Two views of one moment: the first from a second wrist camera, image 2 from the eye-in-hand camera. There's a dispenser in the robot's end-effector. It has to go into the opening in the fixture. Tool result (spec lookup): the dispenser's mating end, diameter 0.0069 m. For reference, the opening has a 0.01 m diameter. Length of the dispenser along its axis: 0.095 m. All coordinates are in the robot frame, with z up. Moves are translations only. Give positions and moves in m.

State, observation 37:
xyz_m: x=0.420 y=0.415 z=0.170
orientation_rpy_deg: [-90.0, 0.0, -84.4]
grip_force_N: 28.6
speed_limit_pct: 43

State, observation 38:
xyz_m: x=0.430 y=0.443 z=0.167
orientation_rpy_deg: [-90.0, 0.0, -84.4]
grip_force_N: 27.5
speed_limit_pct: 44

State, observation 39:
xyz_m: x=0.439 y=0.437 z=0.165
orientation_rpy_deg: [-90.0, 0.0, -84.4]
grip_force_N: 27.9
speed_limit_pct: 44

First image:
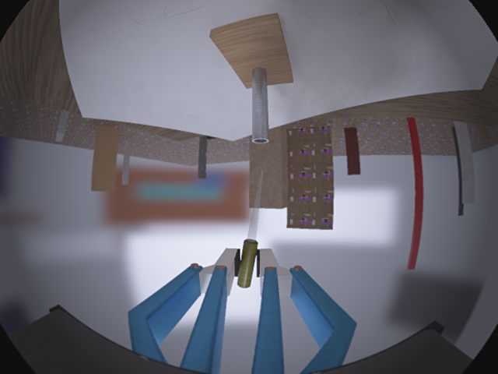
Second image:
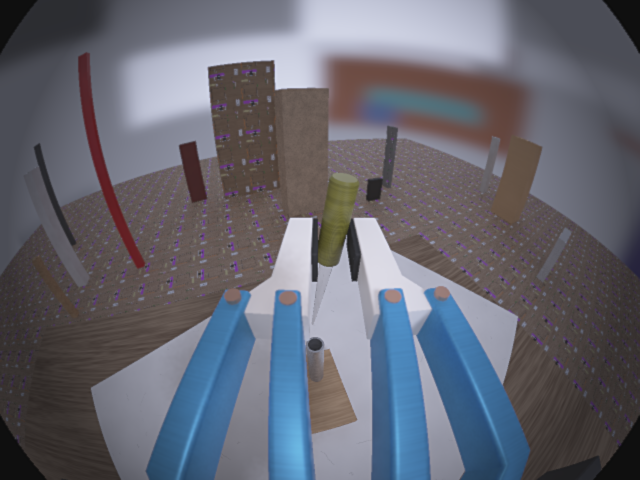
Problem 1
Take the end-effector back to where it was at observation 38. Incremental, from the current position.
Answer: x=-0.009 y=0.006 z=0.002

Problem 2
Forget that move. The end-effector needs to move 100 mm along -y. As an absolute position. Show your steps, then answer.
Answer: Now at x=0.439 y=0.437 z=0.165
Move by x=0.000 y=-0.100 z=0.000
x: 0.439 + 0.000 = 0.439
y: 0.437 - 0.100 = 0.337
z: 0.165 + 0.000 = 0.165
Final answer: x=0.439 y=0.337 z=0.165
